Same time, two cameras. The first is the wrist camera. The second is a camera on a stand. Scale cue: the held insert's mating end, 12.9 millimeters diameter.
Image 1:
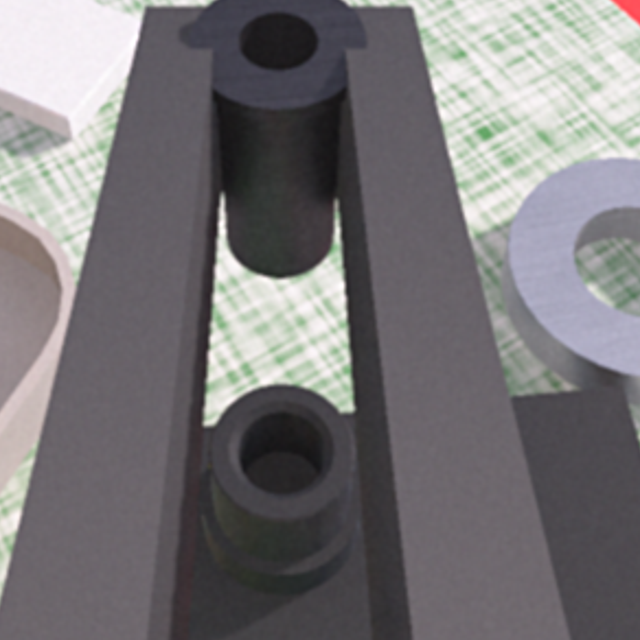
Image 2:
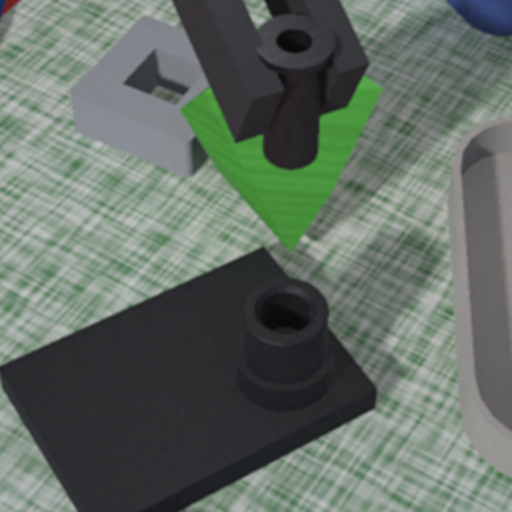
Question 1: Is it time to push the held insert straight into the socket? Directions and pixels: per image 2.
Yes. It's lined up and straight, so slide it straight in.
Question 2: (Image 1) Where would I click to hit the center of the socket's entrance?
(281, 448)
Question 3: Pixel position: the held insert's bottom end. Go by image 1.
(280, 232)
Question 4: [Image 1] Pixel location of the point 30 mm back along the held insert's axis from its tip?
(278, 62)
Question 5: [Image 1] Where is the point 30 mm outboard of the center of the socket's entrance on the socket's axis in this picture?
(281, 354)
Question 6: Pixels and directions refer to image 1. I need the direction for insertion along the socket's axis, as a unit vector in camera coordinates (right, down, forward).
[0.01, 0.64, 0.77]
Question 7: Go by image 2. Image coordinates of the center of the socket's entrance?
(285, 309)
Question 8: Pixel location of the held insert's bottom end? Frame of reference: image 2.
(290, 149)
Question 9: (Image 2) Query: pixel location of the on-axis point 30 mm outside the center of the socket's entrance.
(287, 233)
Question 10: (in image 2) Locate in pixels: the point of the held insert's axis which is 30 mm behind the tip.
(293, 52)
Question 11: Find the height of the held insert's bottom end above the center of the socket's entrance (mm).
59 mm
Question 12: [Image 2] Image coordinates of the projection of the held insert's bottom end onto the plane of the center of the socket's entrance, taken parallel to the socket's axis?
(286, 310)
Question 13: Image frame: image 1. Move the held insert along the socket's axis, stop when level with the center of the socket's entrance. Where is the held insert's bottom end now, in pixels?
(280, 447)
